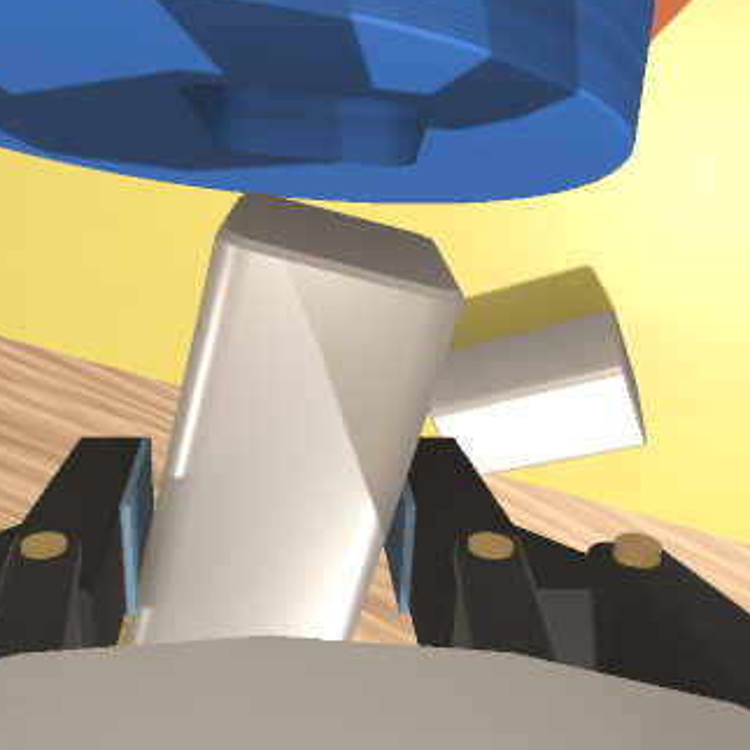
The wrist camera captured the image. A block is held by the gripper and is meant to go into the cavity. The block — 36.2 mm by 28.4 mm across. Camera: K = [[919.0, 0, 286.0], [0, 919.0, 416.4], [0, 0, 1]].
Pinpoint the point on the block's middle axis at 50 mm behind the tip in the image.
(249, 574)
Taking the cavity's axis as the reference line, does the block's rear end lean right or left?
Left
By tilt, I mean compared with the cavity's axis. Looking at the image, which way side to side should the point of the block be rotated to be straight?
Left
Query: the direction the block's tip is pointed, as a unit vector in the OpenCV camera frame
[0.24, -0.90, -0.36]
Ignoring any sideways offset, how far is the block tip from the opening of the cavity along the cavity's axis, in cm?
1.39 cm
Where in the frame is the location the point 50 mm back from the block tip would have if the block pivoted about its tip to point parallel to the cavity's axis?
(296, 628)
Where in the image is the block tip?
(342, 234)
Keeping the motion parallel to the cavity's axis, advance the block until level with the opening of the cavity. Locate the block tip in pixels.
(355, 119)
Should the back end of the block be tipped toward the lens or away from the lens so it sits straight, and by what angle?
Toward the lens, 17°
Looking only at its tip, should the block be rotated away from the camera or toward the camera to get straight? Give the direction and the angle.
Away from the camera, 17°
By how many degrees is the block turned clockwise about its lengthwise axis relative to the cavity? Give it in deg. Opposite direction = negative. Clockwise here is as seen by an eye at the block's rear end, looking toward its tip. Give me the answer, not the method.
+5
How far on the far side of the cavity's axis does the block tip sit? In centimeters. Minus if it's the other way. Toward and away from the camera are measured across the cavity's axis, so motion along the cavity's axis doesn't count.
-0.89
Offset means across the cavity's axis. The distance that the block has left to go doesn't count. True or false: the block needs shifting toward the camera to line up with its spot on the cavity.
False
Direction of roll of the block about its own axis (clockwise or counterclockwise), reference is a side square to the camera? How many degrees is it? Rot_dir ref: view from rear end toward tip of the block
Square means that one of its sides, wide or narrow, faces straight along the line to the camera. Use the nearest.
Clockwise, 3°
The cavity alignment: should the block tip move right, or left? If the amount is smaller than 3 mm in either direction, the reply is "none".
Left
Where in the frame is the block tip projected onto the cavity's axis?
(298, 237)
